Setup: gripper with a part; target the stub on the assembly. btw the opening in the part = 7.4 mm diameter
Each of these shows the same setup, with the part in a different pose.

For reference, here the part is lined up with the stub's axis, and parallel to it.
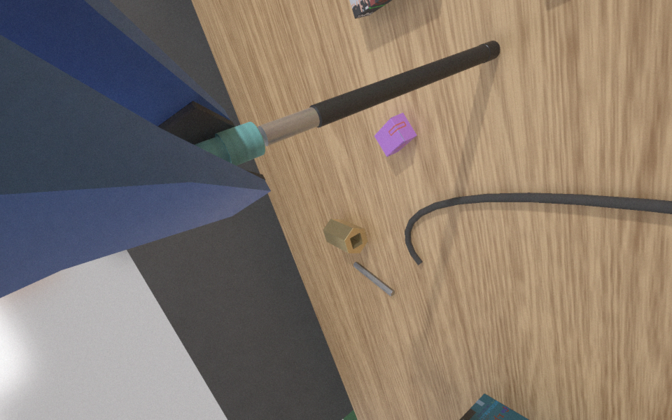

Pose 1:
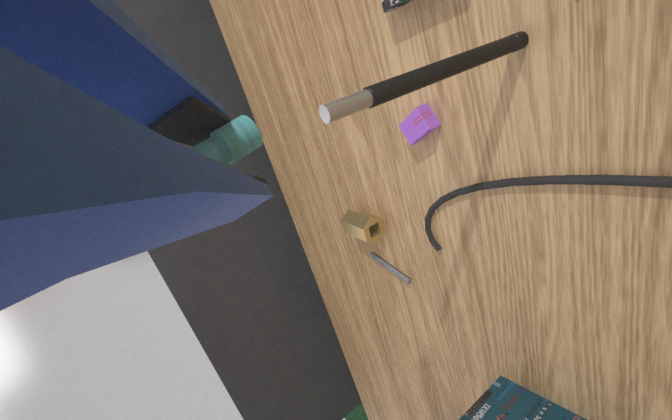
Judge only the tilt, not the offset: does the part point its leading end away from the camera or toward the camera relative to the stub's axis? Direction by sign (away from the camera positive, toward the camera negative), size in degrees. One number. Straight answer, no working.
+5.8
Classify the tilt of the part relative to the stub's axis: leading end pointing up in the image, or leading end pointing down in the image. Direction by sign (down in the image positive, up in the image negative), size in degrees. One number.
-10.1
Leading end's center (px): [251, 130]
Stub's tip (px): [324, 114]
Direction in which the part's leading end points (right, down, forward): [0.68, -0.58, 0.45]

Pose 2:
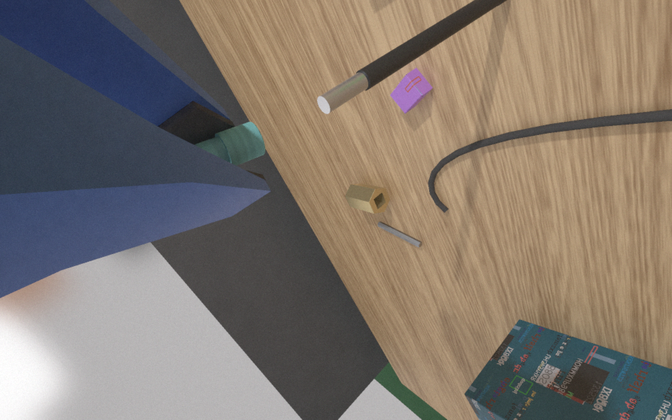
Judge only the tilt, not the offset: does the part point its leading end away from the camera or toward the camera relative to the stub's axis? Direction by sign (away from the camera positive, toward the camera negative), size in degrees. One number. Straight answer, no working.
-0.1
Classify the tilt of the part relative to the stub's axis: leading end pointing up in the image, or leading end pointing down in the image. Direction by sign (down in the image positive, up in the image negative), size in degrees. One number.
+10.2
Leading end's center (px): [257, 138]
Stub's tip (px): [323, 105]
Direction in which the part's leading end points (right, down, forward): [0.80, -0.43, 0.42]

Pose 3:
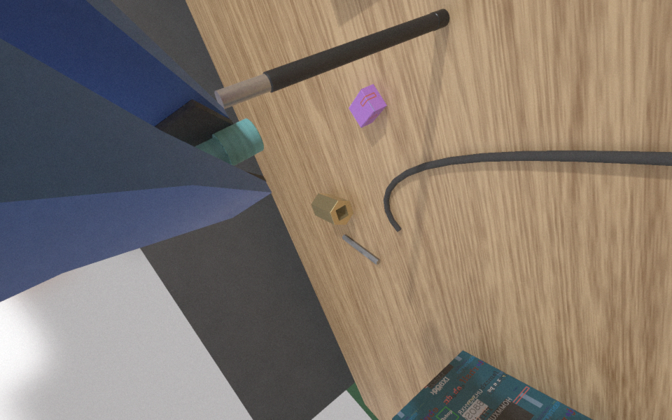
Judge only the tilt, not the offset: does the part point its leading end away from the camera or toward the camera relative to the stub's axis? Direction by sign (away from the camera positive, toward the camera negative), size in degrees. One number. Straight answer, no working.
-1.4
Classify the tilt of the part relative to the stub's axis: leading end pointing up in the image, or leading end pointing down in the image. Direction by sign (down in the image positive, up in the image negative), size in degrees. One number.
-3.5
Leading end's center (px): [254, 134]
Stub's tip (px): [219, 100]
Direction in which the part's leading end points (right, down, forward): [0.78, -0.51, 0.35]

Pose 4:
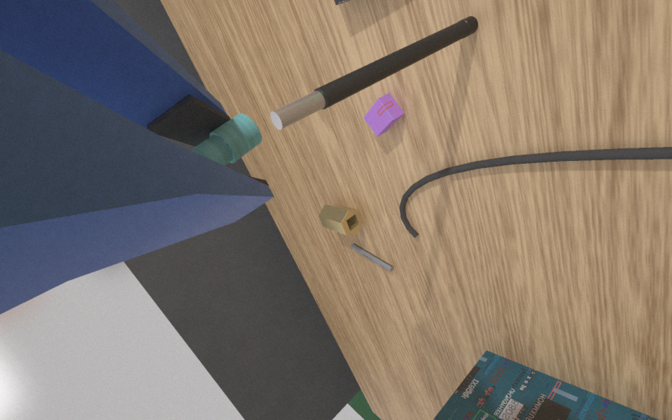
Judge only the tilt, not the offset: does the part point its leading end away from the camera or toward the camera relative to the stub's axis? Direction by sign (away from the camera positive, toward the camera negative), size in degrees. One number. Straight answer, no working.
+4.8
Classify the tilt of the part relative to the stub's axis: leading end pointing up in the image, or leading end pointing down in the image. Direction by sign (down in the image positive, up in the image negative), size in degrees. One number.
-7.9
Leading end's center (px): [250, 128]
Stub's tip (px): [276, 120]
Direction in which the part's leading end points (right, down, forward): [0.62, -0.63, 0.47]

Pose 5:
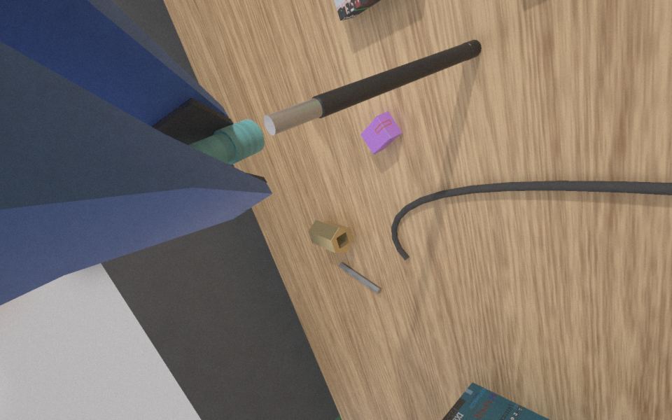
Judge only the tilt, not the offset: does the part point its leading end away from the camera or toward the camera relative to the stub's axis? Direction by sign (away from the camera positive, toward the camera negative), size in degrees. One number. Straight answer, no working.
+14.1
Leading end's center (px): [253, 135]
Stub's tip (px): [269, 125]
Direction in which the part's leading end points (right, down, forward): [0.58, -0.47, 0.67]

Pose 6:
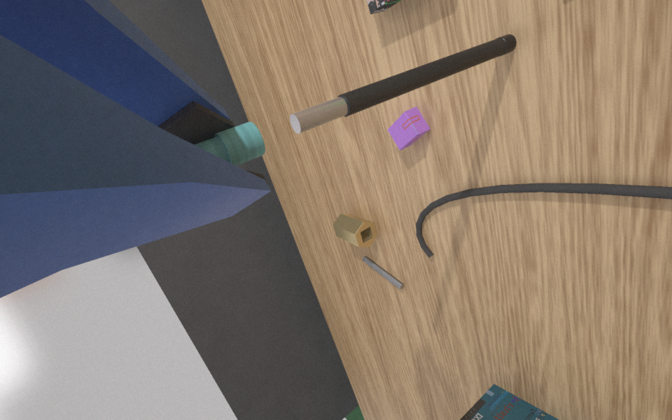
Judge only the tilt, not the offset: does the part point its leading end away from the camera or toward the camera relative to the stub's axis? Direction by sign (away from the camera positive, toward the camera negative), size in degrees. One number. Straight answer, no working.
0.0
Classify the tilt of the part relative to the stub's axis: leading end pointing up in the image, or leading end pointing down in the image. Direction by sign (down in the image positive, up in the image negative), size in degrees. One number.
0.0
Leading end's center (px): [257, 138]
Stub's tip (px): [295, 124]
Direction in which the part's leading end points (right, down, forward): [0.80, -0.43, 0.42]

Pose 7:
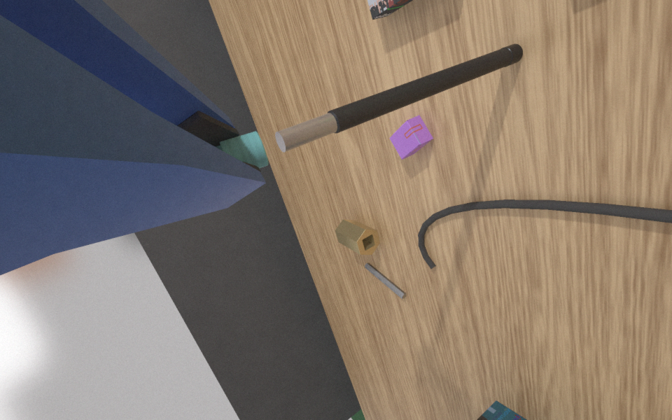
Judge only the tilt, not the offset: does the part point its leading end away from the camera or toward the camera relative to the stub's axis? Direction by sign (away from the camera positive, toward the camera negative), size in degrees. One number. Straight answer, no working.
-9.7
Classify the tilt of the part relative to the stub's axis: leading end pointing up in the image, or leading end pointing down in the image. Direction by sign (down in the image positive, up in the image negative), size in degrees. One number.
+3.1
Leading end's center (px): [262, 148]
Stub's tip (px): [280, 142]
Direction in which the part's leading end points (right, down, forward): [0.90, -0.35, 0.25]
